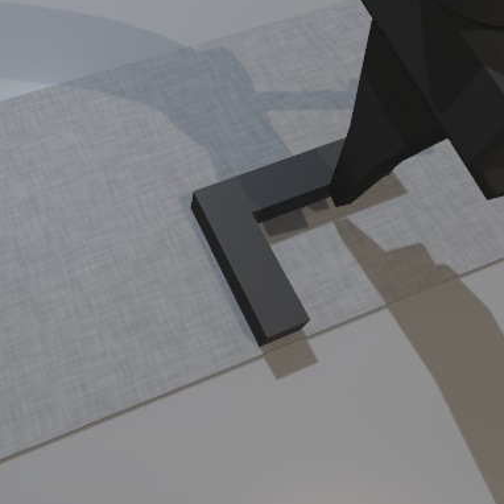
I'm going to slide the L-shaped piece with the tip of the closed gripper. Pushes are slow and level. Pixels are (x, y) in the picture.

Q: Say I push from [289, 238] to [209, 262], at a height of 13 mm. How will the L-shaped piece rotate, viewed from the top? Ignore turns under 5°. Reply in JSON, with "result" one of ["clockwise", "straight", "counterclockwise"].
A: {"result": "clockwise"}
